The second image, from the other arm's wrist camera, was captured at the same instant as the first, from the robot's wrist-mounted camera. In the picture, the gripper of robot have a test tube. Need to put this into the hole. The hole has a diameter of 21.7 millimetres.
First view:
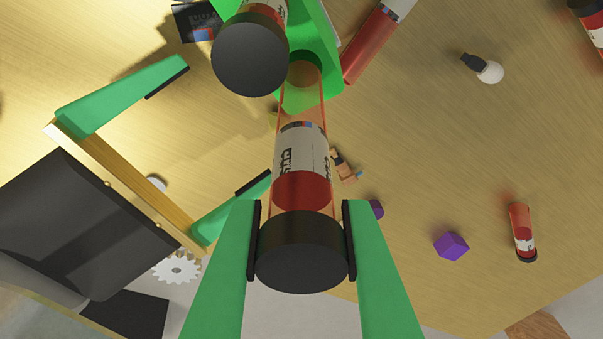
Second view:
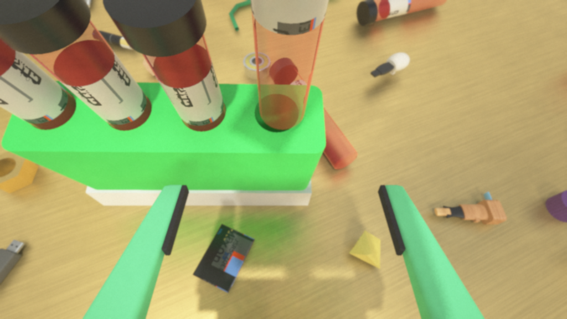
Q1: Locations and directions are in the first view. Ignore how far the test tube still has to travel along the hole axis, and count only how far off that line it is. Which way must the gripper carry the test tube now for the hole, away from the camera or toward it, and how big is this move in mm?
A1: Toward the camera, 3 mm.

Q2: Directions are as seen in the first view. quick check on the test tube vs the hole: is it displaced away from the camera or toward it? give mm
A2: away from the camera, 3 mm

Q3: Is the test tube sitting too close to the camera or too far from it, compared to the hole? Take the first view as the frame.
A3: Too far
